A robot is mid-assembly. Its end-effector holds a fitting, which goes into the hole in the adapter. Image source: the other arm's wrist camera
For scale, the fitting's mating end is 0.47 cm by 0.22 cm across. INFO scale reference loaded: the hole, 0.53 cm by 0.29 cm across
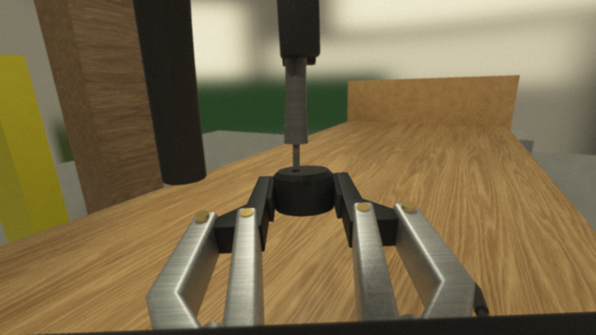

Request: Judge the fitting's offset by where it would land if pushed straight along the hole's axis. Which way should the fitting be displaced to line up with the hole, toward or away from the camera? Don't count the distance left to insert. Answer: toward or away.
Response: away
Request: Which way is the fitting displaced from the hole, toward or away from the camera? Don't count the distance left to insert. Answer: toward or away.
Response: toward
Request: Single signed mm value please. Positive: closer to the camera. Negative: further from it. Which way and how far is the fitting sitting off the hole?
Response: 25
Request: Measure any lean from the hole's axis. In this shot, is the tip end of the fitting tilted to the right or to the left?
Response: It's tilted to the left.
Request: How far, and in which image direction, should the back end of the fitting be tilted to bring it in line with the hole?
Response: 3° to the left
